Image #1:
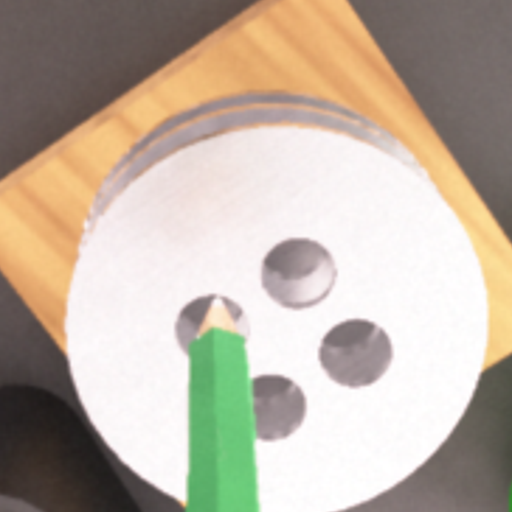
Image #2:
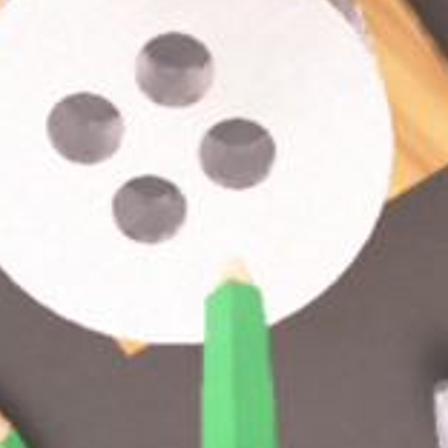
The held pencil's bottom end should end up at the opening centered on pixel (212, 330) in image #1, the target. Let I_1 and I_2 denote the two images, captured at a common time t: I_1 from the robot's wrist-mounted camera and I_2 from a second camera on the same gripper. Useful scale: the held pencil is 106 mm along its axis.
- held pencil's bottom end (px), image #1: (217, 301)
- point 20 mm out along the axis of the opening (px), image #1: (215, 373)
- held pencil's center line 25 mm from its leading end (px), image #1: (219, 366)
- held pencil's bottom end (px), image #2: (233, 251)
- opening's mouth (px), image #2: (237, 154)
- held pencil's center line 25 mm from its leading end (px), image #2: (236, 319)
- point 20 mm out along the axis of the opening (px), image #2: (237, 204)
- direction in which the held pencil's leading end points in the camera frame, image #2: [0.03, -0.34, 0.94]
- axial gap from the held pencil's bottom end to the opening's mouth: 14.9 mm
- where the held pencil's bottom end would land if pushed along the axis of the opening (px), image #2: (234, 212)
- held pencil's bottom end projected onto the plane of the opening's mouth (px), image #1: (215, 272)

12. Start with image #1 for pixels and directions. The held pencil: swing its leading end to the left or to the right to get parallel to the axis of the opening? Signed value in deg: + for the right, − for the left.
-1

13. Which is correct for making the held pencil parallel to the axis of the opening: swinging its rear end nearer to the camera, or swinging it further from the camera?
nearer

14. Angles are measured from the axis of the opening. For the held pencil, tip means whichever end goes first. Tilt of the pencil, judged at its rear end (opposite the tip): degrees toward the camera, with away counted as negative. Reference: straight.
-3°

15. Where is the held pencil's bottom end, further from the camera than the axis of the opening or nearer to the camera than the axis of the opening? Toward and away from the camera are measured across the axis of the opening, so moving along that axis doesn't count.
nearer
